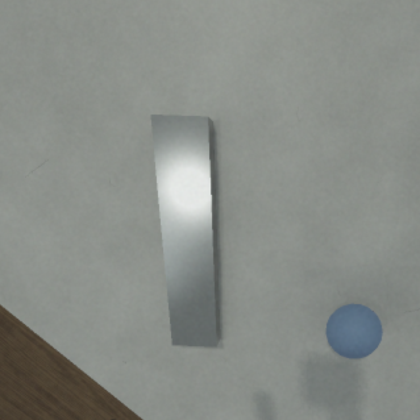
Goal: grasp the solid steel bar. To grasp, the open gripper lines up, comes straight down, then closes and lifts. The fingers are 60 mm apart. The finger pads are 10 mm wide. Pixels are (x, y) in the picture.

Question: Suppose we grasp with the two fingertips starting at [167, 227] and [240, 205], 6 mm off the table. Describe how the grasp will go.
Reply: A finger hits the solid steel bar on the way in.
